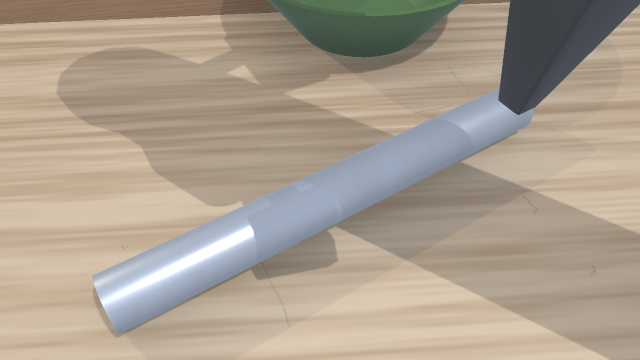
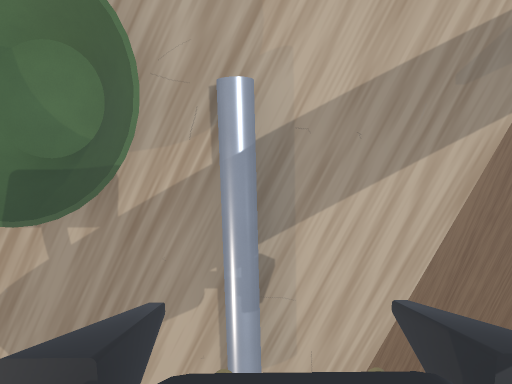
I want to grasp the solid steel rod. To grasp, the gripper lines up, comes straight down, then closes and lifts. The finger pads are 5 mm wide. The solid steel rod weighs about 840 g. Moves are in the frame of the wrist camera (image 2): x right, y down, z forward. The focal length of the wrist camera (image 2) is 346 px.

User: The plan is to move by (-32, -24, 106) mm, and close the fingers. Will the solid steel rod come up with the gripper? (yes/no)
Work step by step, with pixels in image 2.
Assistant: Open fingertips: (160, 225) and (291, 224)
Their height above the table: 5 mm
Way in: clear.
The fingers overlap it by 20 mm from their tips.
Width at the pads: 24 mm
Once gripped, the pads press on it head-on.
Weight: about 840 g
Center of mass: (240, 240), 9 mm horizontally from the middle of where it's gripped
The pads can hold that.
Answer: yes

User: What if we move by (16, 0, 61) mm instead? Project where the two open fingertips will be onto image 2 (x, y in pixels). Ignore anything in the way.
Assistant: (219, 273) and (378, 272)

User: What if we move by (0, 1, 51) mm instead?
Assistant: (188, 279) and (356, 277)

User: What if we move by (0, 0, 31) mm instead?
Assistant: (181, 287) and (368, 285)

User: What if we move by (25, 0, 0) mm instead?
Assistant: (223, 307) and (450, 305)

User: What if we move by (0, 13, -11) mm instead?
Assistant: (157, 349) and (402, 346)

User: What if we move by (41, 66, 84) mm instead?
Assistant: (260, 364) and (403, 363)

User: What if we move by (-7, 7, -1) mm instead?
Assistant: (148, 325) and (376, 323)
